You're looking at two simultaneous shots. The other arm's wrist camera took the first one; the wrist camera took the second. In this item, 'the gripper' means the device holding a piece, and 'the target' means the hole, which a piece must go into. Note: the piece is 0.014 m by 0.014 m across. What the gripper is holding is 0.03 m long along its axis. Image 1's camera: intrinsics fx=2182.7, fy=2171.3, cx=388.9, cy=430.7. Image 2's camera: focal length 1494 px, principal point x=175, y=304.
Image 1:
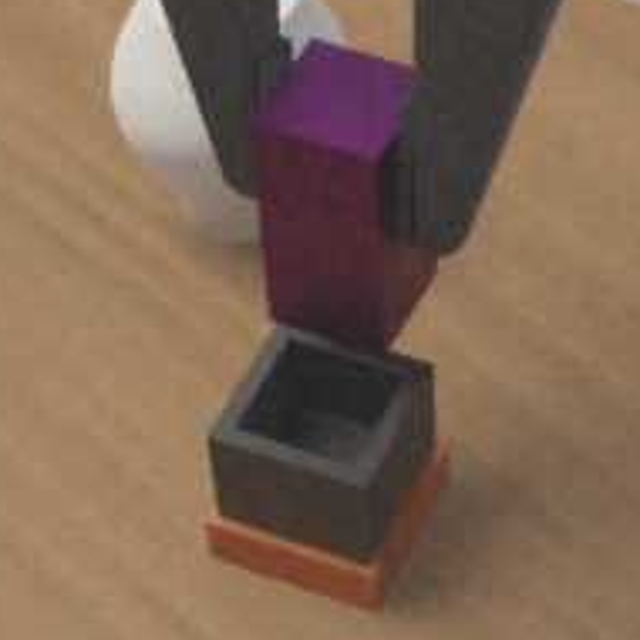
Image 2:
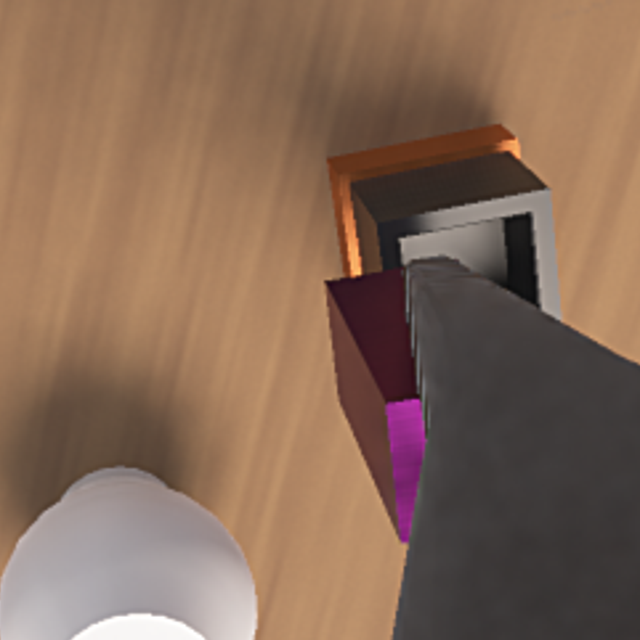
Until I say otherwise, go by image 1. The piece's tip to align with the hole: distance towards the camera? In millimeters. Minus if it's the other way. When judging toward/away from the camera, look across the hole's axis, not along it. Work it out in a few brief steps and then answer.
Image 1: leading end at x=353, y=296, hole at x=321, y=399
Image 2: leading end at x=396, y=330, hole at x=472, y=286
Let g be the gap along the axis, d the offset away from image 1's camera, and s the offset to the right in image 1
s ≈ 4.4 mm
In image 1 it looks 11.2 mm out along the axis: 0.64 g + 0.76 d - 0.01 s = 11.2
In image 2 it looks -9.0 mm across the axis (right is positive): -1.0 d = -9.0
Solving: g = 6.9 mm, d = 9.0 mm
So: 9.0
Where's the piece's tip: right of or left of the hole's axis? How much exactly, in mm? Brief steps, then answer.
Leading end at x=353, y=296, hole at x=321, y=399
Gap along the axis ≈ 6.7 mm
Pushed straight in, it lands at x=356, y=336
Its miss has a component of 39.0 px right
Scale that way ≈ 8.91 px/mm
Offset = 39.0 / 8.91 = 4.4 mm
So: 4.4 mm right
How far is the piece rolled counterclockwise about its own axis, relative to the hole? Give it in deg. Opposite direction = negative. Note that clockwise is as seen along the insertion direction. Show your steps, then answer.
Across its leading end, its midline runs from x=297, y=278 to x=411, y=315
Matched to the hole, that would run from x=296, y=279 to x=411, y=314
So it's rolled about 2° clockwise
So: -2
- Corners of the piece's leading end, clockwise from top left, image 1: x=325, y=237, x=437, y=273, x=383, y=359, x=268, y=320
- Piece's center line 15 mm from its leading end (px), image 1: x=348, y=200
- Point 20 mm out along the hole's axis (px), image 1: x=311, y=276
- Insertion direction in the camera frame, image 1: [0.03, 0.63, 0.78]
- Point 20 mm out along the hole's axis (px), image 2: x=528, y=360
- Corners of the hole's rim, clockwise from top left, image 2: x=400, y=239, x=530, y=213, x=541, y=332, x=415, y=358
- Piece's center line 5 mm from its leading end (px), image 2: x=407, y=349
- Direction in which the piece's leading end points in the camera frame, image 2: [-0.08, -0.37, 0.92]
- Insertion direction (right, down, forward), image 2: [-0.09, -0.37, 0.92]
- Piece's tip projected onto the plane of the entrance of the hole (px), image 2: x=383, y=307
